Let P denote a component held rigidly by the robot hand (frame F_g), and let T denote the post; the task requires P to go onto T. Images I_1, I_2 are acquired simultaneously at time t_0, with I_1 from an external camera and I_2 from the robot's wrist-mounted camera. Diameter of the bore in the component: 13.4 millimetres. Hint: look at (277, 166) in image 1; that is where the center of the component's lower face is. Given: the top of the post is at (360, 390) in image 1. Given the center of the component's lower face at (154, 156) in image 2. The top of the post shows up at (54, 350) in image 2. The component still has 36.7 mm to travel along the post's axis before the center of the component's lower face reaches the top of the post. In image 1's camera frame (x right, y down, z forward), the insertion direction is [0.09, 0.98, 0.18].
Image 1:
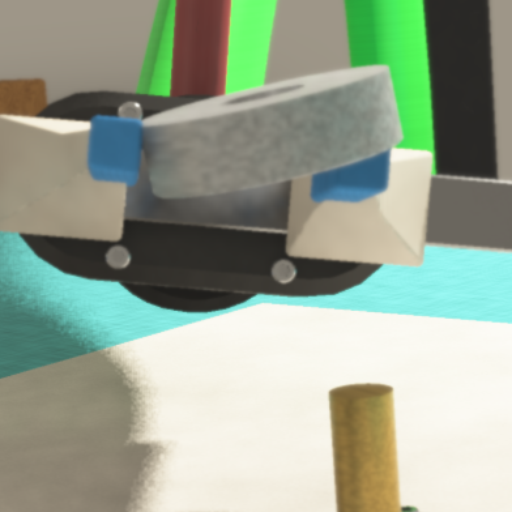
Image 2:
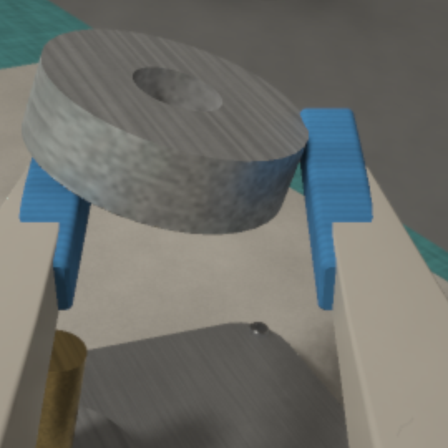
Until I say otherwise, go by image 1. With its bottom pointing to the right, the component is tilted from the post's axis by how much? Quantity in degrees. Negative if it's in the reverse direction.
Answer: 8
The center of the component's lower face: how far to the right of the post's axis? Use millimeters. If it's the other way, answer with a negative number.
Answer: -10
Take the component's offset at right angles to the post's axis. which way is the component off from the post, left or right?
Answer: left
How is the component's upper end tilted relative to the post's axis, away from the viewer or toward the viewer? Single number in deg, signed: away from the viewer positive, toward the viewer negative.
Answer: -1
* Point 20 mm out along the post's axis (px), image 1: (352, 266)
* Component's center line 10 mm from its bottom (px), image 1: (263, 103)
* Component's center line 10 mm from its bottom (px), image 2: (175, 96)
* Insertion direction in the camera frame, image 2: [-0.17, 0.93, 0.33]
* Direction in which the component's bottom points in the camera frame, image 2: [-0.31, 0.90, 0.32]
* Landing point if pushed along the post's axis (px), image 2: (119, 362)
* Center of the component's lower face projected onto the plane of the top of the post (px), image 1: (294, 395)
